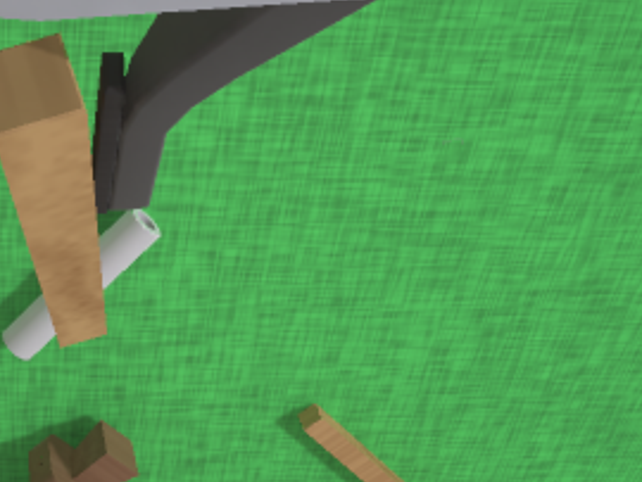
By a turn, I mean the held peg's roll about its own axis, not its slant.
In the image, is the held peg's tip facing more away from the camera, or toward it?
Away
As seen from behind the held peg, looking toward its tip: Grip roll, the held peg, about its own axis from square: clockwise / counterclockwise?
Counterclockwise
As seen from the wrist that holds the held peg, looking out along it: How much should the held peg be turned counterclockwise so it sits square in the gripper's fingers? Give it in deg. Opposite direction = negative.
-15.8
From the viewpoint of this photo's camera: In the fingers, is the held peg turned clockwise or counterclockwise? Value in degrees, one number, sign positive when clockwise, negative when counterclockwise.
-15.8
